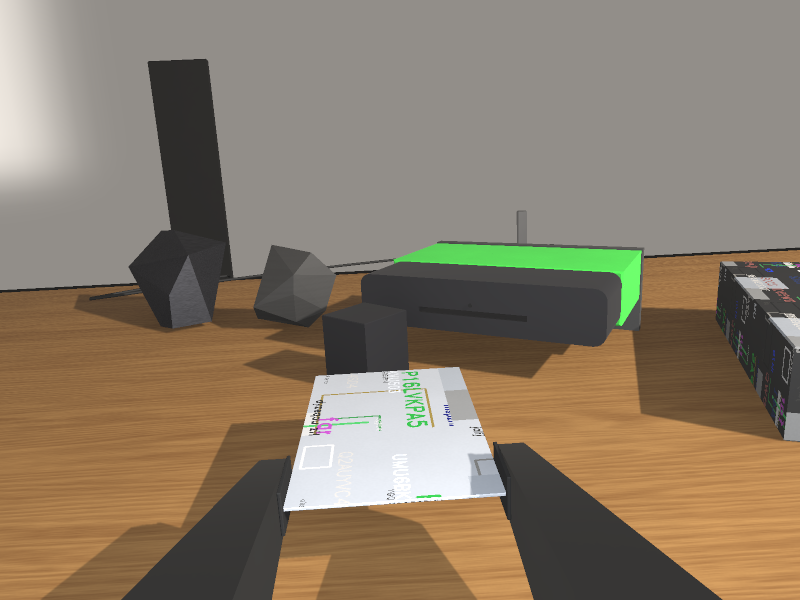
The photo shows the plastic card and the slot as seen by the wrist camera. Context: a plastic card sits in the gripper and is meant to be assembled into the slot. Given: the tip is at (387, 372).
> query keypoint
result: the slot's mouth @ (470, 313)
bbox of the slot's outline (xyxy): [418, 306, 526, 322]
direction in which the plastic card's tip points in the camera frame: [-0.05, -0.25, 0.97]
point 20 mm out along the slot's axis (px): (453, 325)
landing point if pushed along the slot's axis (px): (466, 318)
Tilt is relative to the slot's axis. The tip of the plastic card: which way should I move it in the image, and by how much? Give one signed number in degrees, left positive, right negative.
-31°
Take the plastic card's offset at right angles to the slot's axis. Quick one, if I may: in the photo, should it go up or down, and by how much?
Up, 2 mm
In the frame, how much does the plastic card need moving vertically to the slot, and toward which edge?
2 mm, toward the top edge
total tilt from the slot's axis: 31°
